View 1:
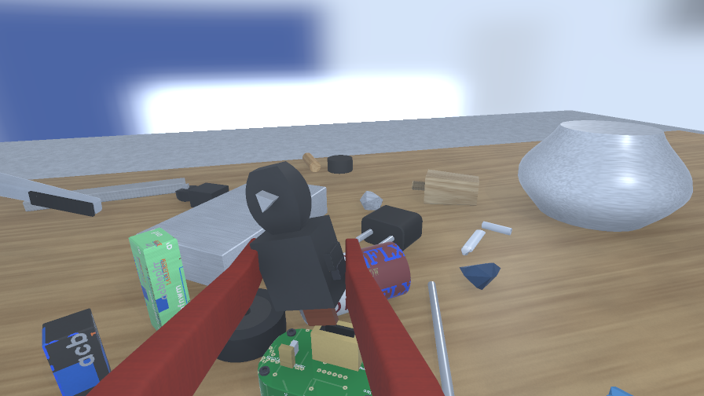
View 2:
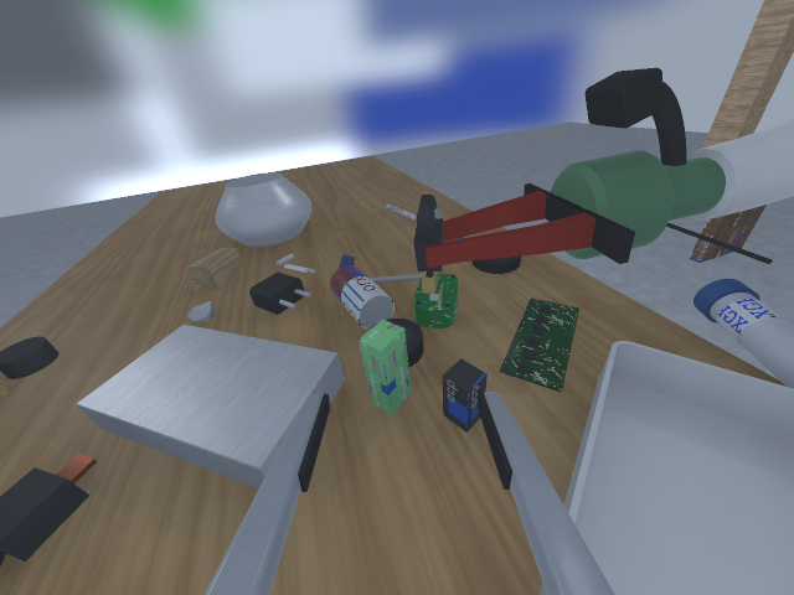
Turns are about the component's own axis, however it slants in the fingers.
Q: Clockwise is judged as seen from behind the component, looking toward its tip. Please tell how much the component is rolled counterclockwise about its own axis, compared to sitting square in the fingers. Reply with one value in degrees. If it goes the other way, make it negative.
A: -20

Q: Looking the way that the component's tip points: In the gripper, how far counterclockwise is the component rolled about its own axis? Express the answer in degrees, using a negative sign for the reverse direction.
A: -20

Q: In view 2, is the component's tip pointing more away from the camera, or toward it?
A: away

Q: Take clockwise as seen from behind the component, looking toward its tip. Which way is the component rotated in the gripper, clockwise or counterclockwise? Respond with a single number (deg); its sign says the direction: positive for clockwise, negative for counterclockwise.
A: 20
